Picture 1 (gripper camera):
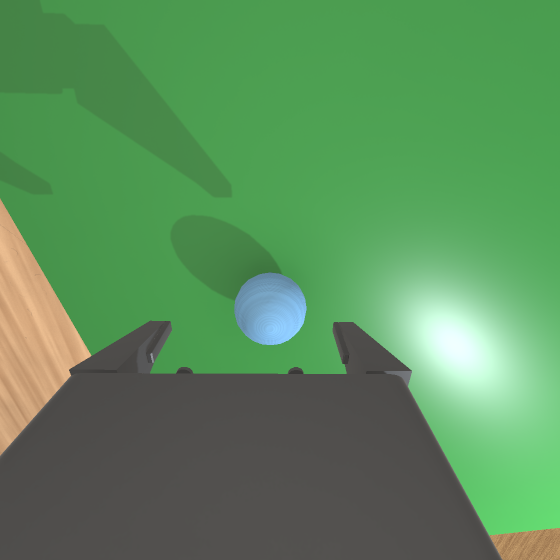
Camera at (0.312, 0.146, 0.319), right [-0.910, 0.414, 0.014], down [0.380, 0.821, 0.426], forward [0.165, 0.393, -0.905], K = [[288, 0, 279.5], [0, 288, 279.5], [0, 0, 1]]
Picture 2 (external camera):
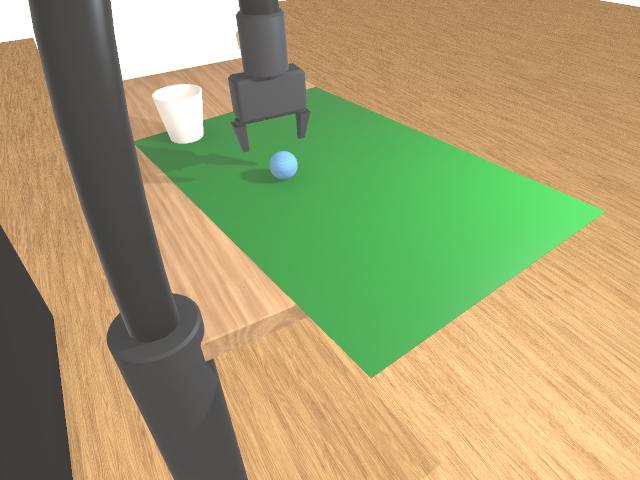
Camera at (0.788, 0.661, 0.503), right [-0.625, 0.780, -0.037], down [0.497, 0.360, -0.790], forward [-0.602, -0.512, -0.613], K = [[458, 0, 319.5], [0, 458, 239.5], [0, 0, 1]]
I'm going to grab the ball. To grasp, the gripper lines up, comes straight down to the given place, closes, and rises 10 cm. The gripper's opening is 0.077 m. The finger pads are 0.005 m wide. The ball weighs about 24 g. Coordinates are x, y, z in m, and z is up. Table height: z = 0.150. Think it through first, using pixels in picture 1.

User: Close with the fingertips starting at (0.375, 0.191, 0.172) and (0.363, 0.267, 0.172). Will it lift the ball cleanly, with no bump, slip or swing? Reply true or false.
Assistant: Open fingertips: (207, 277) and (282, 366)
Their height above the table: 0.022 m
Way in: clear.
The fingers overlap it by 0.014 m from their tips.
They meet a corner or a slope.
That's too steep for friction to hold.
Answer: false
